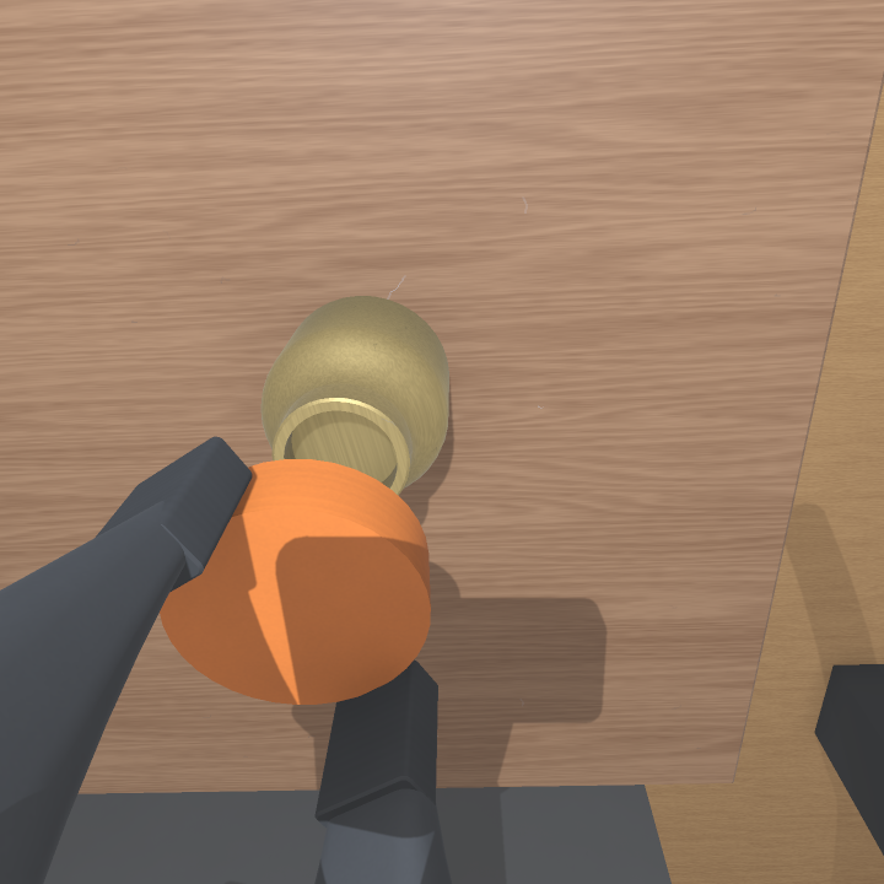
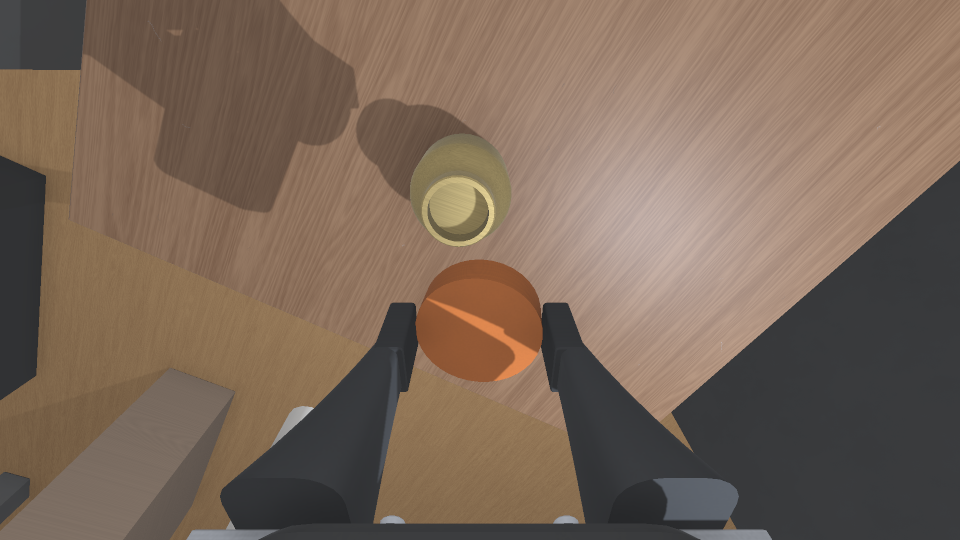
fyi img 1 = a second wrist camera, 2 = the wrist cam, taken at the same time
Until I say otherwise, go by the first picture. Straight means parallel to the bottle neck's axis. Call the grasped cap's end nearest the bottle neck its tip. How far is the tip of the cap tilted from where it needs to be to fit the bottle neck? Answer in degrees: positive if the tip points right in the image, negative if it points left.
-4°
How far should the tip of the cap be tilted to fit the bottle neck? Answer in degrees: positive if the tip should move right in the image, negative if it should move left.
+4°
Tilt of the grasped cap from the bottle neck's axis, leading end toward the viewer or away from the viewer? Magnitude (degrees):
toward, 3°
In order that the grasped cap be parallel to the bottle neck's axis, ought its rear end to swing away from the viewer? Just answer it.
no
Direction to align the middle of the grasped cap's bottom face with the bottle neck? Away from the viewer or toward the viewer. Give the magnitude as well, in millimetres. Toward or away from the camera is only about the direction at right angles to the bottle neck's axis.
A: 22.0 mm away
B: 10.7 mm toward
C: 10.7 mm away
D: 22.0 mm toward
A
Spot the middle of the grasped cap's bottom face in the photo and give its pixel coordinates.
(307, 560)
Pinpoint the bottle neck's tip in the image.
(340, 462)
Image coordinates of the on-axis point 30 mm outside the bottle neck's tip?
(325, 511)
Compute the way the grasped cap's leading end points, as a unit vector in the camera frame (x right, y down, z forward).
[-0.04, -0.52, 0.85]
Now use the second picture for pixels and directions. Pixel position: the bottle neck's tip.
(458, 213)
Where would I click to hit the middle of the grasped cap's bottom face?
(481, 311)
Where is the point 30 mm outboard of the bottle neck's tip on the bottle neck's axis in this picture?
(455, 231)
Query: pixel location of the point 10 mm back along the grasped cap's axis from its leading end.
(479, 324)
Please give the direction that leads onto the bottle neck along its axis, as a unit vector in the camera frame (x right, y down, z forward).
[0.00, -0.47, 0.88]
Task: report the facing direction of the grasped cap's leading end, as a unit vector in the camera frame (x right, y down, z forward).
[0.09, -0.47, 0.88]
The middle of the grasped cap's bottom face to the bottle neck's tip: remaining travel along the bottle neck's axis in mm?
82.0 mm
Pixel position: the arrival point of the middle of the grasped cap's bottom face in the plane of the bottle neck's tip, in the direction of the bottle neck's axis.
(481, 238)
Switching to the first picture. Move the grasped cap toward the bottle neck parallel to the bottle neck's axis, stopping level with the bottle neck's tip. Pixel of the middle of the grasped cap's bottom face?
(356, 404)
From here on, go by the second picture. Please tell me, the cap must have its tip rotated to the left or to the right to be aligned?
To the left.
